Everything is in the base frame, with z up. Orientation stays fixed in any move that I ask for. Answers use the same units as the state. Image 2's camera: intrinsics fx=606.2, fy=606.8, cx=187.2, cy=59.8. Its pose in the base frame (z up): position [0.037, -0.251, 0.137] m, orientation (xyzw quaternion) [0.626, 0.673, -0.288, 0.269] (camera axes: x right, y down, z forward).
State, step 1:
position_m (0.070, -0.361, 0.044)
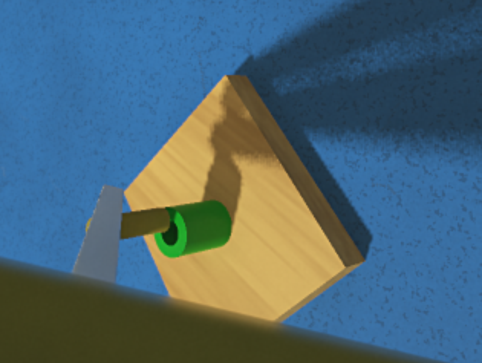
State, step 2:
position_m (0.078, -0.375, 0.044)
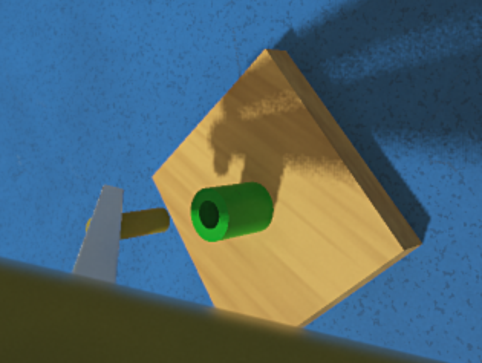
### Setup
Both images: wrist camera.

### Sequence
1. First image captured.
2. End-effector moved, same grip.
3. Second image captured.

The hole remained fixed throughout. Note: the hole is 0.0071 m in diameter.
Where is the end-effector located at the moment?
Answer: (0.078, -0.375, 0.044)

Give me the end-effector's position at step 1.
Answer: (0.070, -0.361, 0.044)

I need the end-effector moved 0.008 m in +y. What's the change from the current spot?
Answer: (0.000, 0.008, 0.000)
